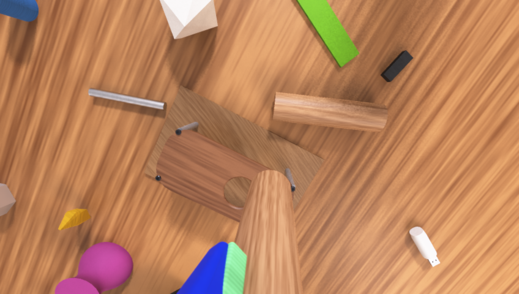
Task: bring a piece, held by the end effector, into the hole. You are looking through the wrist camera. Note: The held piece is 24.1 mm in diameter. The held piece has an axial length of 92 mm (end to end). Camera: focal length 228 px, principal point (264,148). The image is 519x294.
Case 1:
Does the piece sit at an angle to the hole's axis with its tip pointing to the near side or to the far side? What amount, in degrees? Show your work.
Tip at (270,189)
50 mm back along its center line: (265,251)
If it were straight, that would be at (272,245)
The difference has a component of 7.4 px to the far side
At about 2.38 px/mm, that's 7.4 / 2.38 = 3.1 mm
Its rear end leans asin(3.1 / 50) = 4° that way, so its tip points to the near side
So: near side, 4°
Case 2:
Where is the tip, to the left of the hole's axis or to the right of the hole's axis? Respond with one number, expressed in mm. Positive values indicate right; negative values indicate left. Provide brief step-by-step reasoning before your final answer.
Tip at (270,189), hole at (239,193)
Gap along the axis ≈ 40.5 mm
Pushed straight in, it lands at (269,167)
Its miss has a component of 25.6 px right
Scale that way ≈ 1.31 px/mm
Offset = 25.6 / 1.31 = 19.5 mm
So: 19.5
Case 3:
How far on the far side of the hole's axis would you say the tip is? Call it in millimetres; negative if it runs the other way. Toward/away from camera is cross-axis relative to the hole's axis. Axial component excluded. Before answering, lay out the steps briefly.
Tip at (270,189), hole at (239,193)
Gap along the axis ≈ 40.5 mm
Pushed straight in, it lands at (269,167)
Its miss has a component of 29.4 px to the near side
Scale that way ≈ 1.23 px/mm
Offset = 29.4 / 1.23 = 23.9 mm
So: -23.9
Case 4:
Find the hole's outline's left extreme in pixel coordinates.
(223,191)
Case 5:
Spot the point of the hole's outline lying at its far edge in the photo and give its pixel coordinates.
(238,208)
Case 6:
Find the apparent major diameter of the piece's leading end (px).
41 px
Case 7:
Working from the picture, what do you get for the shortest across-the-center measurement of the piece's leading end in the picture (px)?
37 px
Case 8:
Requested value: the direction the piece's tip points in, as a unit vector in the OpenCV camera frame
[0.06, -0.28, 0.96]
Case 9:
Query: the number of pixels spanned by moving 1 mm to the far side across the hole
1.2
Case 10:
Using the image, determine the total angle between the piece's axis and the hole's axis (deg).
4°
